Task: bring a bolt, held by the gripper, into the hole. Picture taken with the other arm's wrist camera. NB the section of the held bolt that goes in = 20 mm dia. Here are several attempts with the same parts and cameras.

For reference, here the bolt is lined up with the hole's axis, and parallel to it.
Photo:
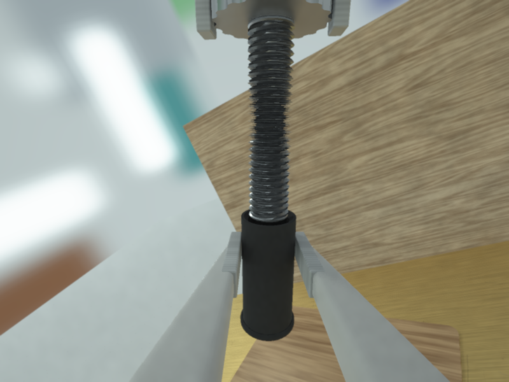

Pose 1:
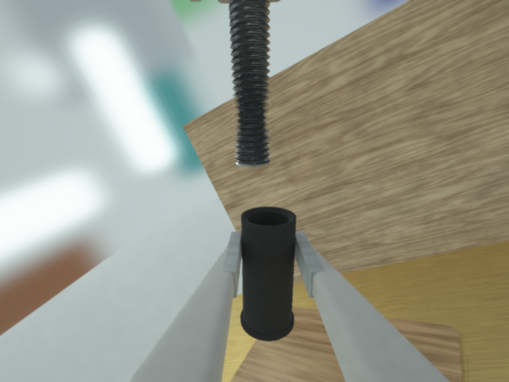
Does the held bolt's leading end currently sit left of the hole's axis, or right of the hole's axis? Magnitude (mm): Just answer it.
8.4 mm left
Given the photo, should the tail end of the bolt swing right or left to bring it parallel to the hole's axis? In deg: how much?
1.0° right
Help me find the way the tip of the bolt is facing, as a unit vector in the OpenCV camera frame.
[0.02, 0.96, 0.28]
